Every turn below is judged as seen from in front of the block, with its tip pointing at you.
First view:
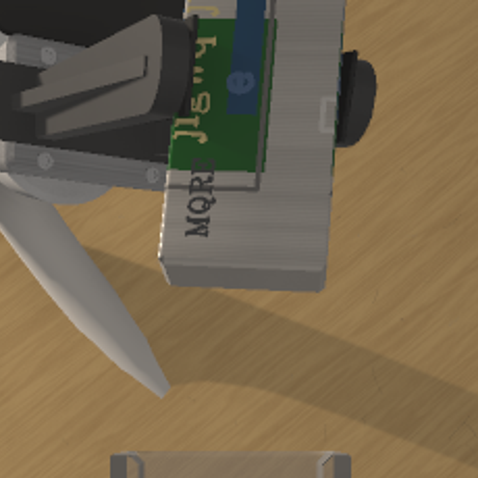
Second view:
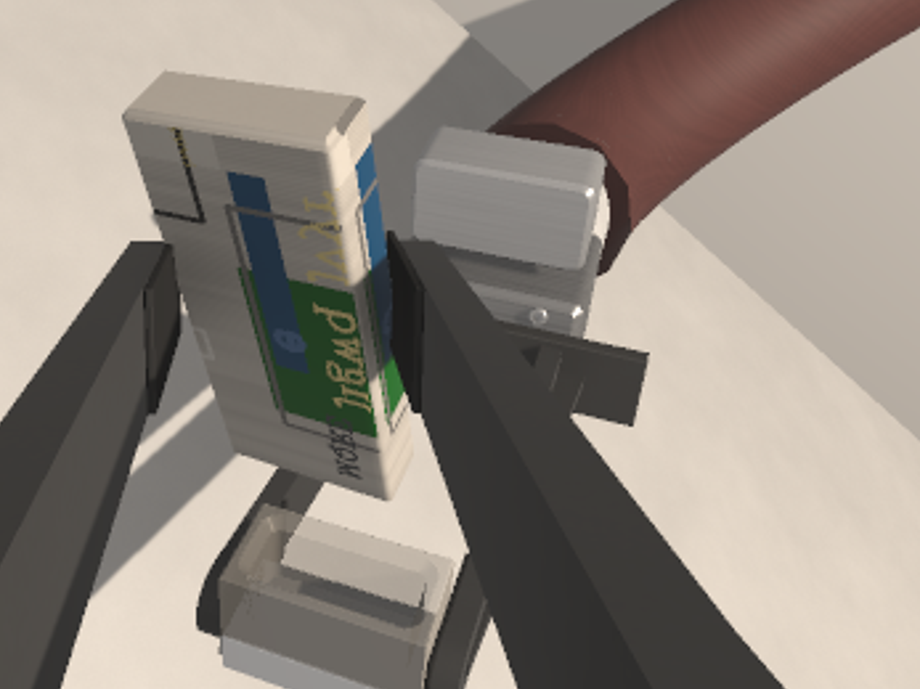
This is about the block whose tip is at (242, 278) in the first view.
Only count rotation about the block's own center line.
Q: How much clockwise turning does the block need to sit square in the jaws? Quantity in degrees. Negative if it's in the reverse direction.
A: +27

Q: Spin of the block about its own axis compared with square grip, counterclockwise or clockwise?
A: Counterclockwise
